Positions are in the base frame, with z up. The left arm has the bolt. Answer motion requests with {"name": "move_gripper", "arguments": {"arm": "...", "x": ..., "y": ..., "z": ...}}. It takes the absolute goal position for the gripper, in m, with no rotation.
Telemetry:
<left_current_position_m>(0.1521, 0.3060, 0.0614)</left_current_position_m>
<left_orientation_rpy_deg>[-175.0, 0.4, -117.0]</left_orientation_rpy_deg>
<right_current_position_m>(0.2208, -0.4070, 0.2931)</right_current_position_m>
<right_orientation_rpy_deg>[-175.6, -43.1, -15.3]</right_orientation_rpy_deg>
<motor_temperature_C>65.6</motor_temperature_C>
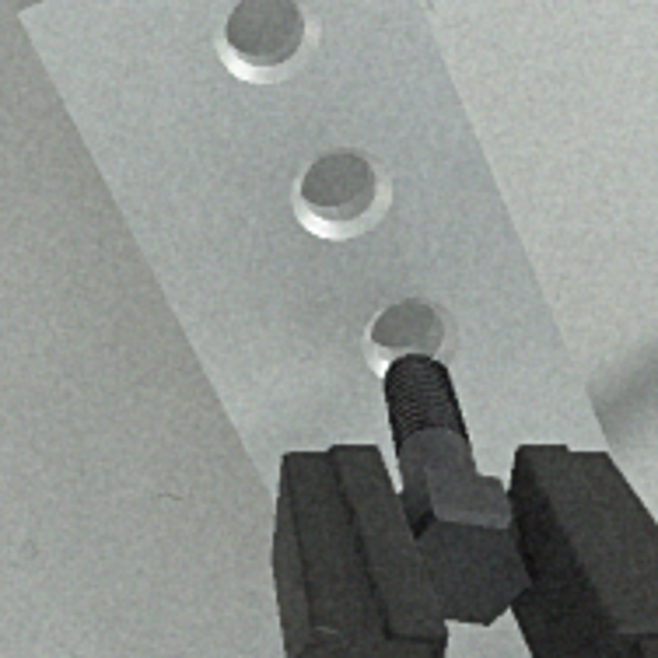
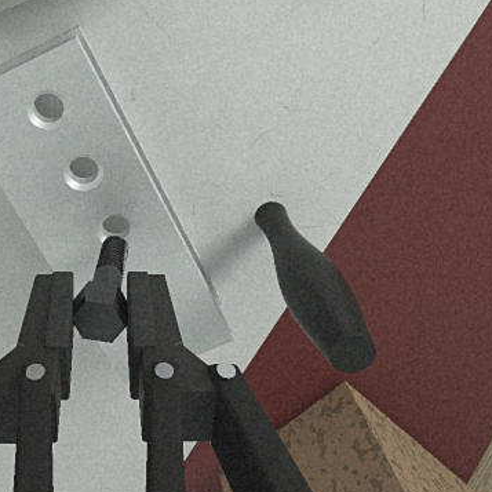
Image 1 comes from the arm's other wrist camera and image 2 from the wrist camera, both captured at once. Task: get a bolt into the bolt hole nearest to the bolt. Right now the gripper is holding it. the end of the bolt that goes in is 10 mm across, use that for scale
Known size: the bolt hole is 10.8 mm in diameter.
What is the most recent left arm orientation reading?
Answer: [-175.0, 0.4, -117.0]
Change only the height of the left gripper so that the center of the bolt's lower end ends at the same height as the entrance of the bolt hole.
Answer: {"name": "move_gripper", "arguments": {"arm": "left", "x": 0.1521, "y": 0.3060, "z": 0.0565}}
